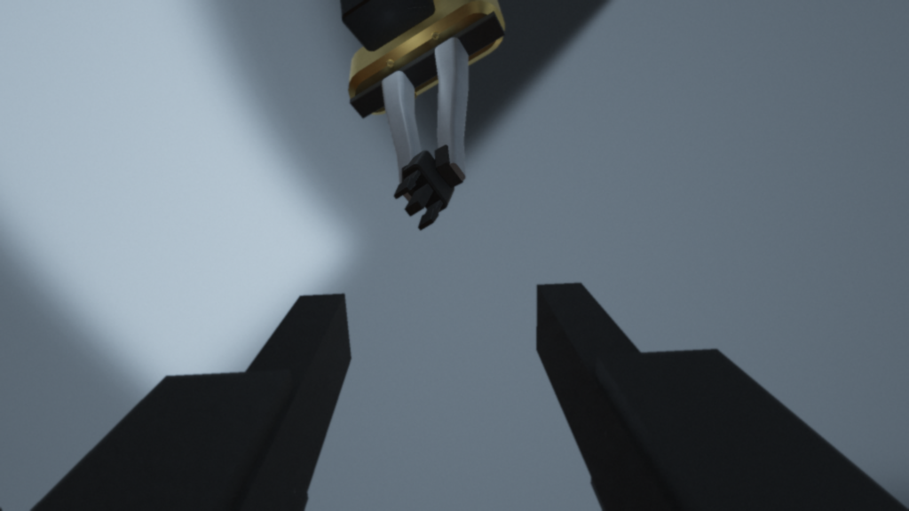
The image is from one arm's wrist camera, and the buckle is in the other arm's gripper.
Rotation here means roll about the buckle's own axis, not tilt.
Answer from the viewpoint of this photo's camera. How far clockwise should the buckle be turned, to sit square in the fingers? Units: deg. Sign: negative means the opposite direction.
6

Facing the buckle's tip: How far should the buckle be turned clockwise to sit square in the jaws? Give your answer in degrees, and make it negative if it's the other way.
6

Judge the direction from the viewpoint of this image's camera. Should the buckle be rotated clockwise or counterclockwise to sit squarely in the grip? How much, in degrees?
clockwise, 6°
